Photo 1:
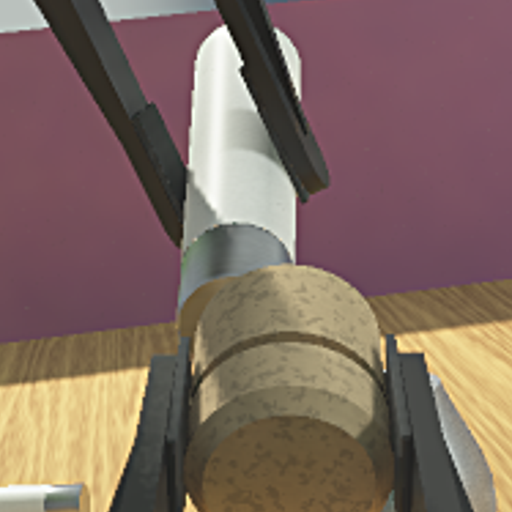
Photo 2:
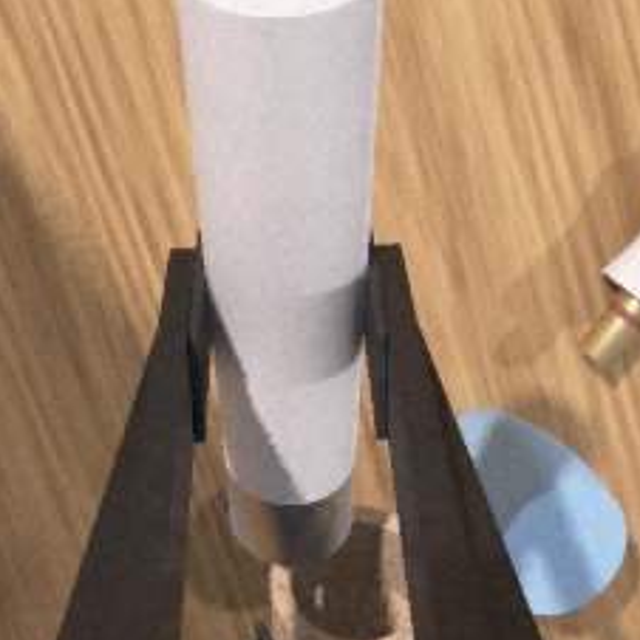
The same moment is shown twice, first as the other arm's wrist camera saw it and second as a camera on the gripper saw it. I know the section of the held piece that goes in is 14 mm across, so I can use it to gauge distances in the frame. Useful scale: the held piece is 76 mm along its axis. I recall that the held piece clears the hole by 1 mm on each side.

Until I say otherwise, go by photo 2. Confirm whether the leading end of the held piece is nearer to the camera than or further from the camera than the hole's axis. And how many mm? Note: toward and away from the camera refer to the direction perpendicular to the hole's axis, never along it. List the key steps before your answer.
Photo 2: tip at x=291, y=515, hole at x=357, y=579
Photo 1: tip at x=234, y=324, hole at x=287, y=344
Let g be the gap along the axis, d the offset away from photo 2's camera, and s the offset to the right in photo 2
s ≈ -7.6 mm
In photo 2 it looks 6.5 mm out along the axis: 0.55 g + 0.83 d + 0.03 s = 6.5
In photo 1 it looks 2.4 mm out along the axis: 0.56 g - 0.74 d + 0.38 s = 2.4
Solving: g = 10.7 mm, d = 1.0 mm
Answer: further, 1.0 mm
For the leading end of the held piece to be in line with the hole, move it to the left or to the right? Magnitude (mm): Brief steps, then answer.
Tip at x=291, y=515, hole at x=357, y=579
Gap along the axis ≈ 10.7 mm
Pushed straight in, it lands at x=292, y=571
Its miss has a component of 64.5 px to the left
Scale that way ≈ 8.54 px/mm
Offset = 64.5 / 8.54 = 7.6 mm
Answer: right, 7.6 mm
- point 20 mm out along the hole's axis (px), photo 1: x=286, y=252
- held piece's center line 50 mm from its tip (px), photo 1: x=244, y=139
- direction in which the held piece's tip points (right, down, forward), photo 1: [0.00, 0.43, -0.90]
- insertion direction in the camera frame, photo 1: [0.00, 0.43, -0.90]
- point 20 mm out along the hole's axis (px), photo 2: x=358, y=472
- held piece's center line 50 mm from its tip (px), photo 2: x=284, y=191
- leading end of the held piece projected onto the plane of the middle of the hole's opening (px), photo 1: x=232, y=377
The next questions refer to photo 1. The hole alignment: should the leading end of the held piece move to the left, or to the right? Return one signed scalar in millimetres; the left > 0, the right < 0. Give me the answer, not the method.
-6.1
